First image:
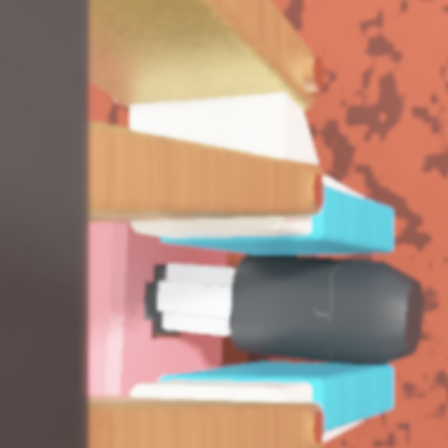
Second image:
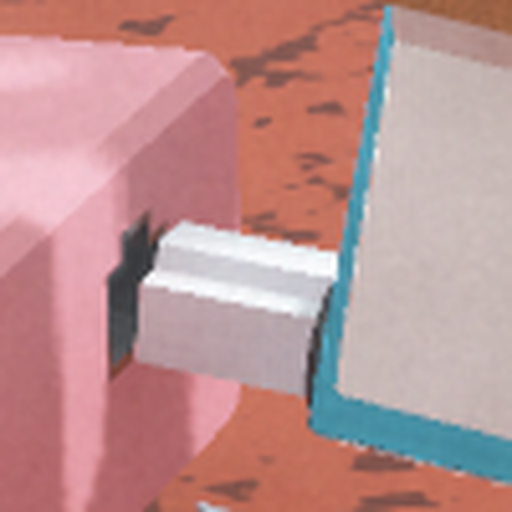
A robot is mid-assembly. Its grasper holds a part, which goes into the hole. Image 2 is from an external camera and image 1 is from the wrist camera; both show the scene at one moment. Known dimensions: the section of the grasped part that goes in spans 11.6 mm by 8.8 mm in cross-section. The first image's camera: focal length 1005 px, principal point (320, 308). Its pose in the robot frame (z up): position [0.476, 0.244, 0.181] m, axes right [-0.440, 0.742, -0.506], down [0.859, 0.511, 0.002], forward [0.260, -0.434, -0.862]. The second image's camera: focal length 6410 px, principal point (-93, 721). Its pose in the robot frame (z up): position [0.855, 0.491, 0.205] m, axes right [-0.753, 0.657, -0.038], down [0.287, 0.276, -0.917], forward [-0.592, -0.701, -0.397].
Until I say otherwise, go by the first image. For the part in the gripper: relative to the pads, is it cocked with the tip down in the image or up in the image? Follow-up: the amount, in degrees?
Up, 5°

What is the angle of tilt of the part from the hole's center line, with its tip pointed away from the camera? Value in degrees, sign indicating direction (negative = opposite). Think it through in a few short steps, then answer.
If it were straight, the part would be seen about 51° from end-on
It's seen about 57° from end-on
Its tail end leans 57 - 51 = 6° away from the camera, so its tip points towards the camera
Answer: -6

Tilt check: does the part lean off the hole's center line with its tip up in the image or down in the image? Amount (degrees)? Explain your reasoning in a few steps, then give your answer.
Tip at (174, 295)
30 mm back along its center line: (322, 309)
If it were straight, that would be at (314, 305)
The difference has a component of 2.9 px down in the image
At about 5.89 px/mm, that's 2.9 / 5.89 = 0.5 mm
Its tail end leans asin(0.5 / 30) = 1° that way, so its tip points up in the image
Answer: Up, 1°
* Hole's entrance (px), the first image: (167, 301)
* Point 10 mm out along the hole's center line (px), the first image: (211, 304)
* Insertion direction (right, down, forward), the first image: [-0.86, -0.06, 0.51]
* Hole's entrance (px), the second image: (137, 300)
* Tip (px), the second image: (161, 297)
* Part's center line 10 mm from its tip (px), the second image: (281, 321)
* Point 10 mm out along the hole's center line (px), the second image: (258, 312)
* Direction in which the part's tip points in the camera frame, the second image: [-0.92, -0.21, 0.33]
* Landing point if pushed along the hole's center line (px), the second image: (142, 295)
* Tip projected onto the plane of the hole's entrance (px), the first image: (167, 295)
